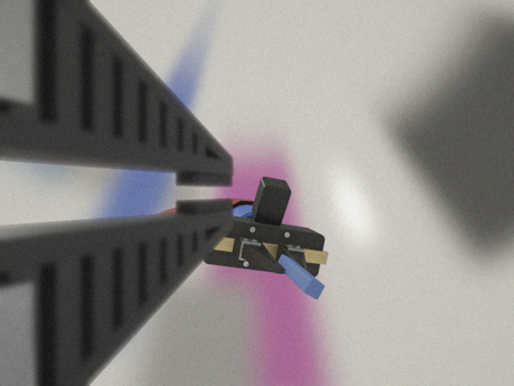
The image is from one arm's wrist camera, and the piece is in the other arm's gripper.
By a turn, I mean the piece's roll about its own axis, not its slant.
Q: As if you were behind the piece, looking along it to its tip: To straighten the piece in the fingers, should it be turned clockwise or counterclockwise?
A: clockwise
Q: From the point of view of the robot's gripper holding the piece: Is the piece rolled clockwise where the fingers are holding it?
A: no
